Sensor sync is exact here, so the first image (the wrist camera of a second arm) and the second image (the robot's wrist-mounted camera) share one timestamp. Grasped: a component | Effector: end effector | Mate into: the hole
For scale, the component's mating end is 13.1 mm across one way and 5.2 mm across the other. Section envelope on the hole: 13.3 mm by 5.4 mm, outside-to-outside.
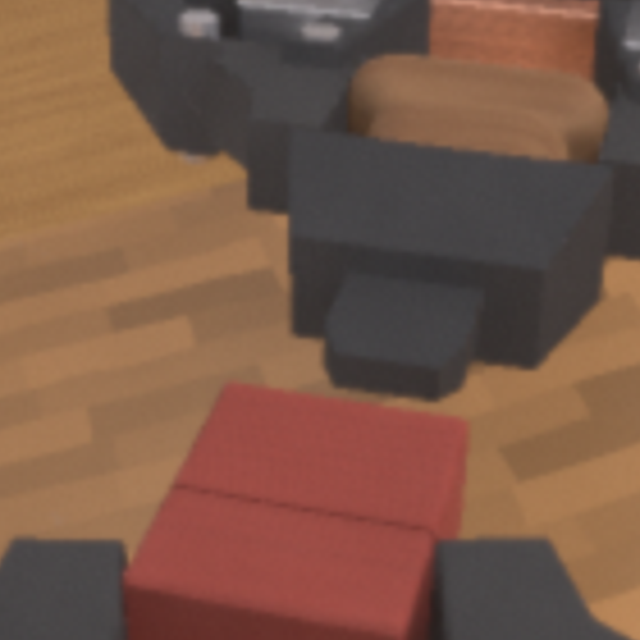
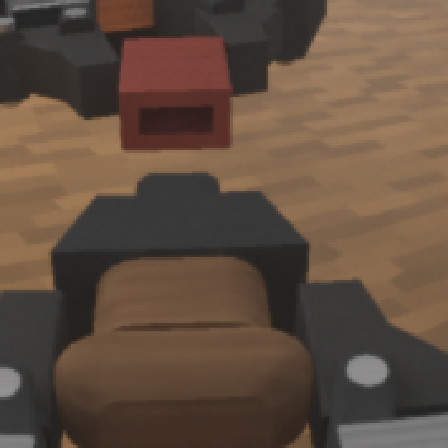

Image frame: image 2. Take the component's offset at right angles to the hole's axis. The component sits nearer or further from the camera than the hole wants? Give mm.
Further, 3 mm.
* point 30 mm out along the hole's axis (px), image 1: (418, 267)
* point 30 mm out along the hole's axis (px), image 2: (178, 216)
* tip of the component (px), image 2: (177, 183)
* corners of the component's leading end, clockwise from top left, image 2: (147, 173), (207, 171), (207, 192), (148, 193)
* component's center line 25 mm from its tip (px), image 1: (438, 237)
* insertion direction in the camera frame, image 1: [-0.28, 0.40, -0.87]
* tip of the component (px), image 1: (385, 378)
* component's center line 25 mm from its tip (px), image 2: (180, 277)
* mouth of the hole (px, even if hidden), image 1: (343, 459)
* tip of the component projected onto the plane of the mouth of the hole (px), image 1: (342, 488)
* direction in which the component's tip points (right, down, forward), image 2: [-0.03, -0.35, 0.94]
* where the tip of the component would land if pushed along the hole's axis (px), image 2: (176, 135)
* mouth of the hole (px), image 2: (175, 120)
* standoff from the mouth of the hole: 16 mm
